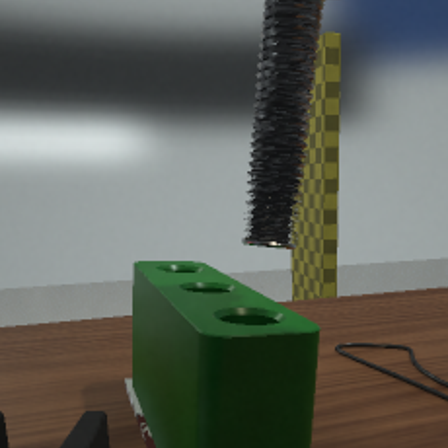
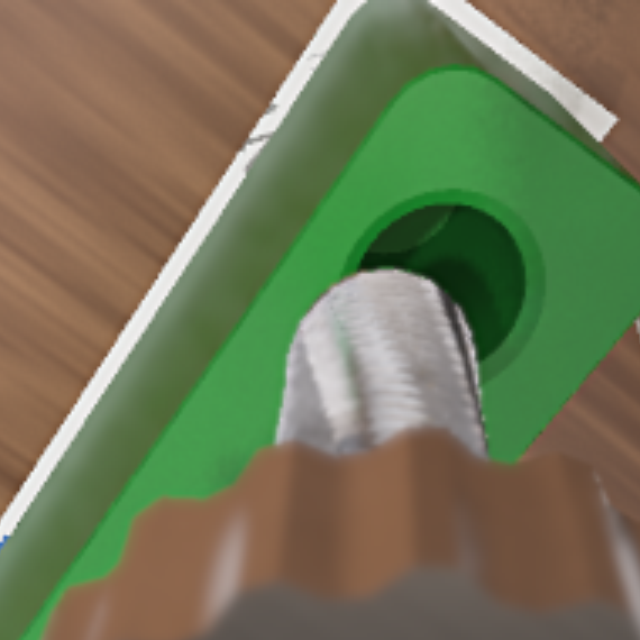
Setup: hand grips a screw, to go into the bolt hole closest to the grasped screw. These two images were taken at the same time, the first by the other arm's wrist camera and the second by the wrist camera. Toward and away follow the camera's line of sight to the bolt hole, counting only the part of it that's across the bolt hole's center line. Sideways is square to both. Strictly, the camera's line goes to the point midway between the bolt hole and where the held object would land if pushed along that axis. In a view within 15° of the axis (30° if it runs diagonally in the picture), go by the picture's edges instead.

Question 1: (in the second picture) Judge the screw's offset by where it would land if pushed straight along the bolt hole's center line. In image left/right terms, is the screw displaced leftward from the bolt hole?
Yes
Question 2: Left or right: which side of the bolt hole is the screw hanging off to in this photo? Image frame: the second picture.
left
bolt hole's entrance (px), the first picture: (249, 315)
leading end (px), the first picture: (268, 246)
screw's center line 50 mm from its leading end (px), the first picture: (284, 97)
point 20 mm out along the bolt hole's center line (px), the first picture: (252, 257)
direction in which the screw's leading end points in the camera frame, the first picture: [-0.10, 0.99, 0.12]
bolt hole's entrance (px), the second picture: (440, 297)
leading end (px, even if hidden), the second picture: (380, 356)
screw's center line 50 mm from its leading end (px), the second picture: (381, 538)
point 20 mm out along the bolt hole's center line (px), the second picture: (461, 347)
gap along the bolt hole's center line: 23.2 mm
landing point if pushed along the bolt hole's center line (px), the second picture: (363, 297)
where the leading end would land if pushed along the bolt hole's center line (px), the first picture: (264, 311)
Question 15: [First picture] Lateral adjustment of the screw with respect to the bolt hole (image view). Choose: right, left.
Left
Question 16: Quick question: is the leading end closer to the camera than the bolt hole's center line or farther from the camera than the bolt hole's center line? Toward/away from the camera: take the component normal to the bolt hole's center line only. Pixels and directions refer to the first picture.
farther
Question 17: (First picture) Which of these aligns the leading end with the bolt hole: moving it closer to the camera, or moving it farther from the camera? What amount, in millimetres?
closer, 7.5 mm
